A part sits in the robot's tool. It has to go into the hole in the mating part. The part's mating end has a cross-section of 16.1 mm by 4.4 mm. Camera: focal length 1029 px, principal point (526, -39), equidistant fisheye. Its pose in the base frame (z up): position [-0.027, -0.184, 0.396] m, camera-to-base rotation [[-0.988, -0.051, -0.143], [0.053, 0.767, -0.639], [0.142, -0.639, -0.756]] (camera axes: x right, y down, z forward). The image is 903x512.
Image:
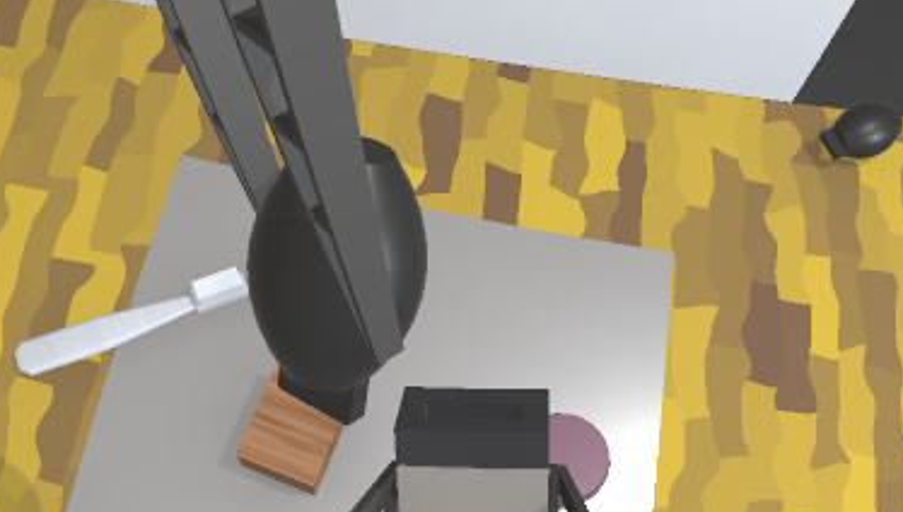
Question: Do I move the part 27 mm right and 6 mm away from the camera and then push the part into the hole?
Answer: No. Swing the part's rear end 9.7° left and 2.5° away from the camera, pivoting on its tip. Roll it 28.1° counterclockwise, as seen from its rear end. Then make that move, and guide it straight in.

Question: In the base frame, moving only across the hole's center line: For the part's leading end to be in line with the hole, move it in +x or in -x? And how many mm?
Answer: 27 mm -x

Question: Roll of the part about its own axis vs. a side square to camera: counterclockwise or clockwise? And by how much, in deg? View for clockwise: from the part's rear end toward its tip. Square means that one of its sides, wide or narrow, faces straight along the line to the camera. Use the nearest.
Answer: 36.0° clockwise

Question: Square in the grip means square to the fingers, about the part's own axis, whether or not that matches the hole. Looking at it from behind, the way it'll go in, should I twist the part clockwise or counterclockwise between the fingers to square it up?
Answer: clockwise

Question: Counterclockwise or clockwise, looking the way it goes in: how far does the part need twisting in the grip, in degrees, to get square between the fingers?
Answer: clockwise, 23.5 degrees

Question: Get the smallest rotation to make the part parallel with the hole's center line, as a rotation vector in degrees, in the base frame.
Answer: [2, 7, 7]

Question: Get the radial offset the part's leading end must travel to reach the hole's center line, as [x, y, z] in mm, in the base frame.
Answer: [-27.2, -5.6, -2.8]

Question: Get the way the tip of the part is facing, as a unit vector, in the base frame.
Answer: [0.10, 0.66, -0.75]
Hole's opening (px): (473, 409)
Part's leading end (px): (319, 403)
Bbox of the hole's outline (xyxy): [423, 399, 522, 418]
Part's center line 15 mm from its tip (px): (328, 330)
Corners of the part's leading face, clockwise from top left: (279, 388), (294, 380), (361, 417), (347, 426)
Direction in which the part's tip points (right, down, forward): [-0.17, 0.98, 0.13]
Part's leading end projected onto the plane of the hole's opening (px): (322, 432)
